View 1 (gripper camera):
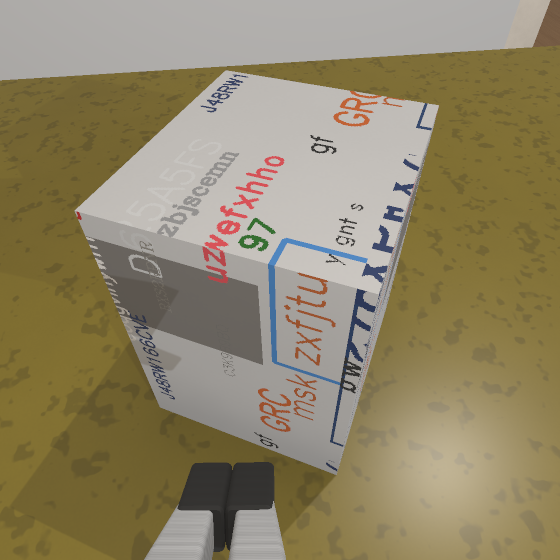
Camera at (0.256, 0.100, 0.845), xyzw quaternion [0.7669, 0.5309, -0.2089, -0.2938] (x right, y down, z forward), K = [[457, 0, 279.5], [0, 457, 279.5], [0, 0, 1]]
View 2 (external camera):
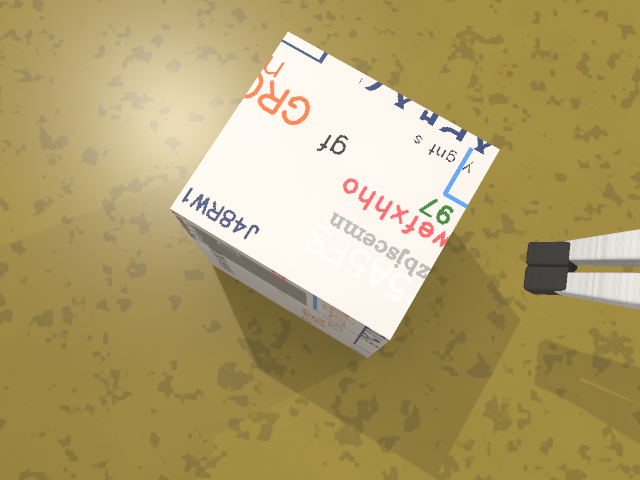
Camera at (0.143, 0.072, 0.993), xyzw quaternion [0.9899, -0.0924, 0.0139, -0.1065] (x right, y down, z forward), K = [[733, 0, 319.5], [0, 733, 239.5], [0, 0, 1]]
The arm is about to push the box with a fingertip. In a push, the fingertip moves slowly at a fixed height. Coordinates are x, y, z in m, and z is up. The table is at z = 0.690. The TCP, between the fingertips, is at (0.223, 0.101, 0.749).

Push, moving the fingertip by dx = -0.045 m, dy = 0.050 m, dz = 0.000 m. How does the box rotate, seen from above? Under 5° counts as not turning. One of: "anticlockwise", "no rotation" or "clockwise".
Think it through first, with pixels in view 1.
The push goes from (233, 481) to (354, 267).
In view 1, it goes mostly up.
The center of mass is at (281, 275). Projected to the push's height, it's at (281, 245).
The push's line passes right of the center of mass.
Pushing up, right of the center of mass, turns it counterclockwise.
Answer: anticlockwise
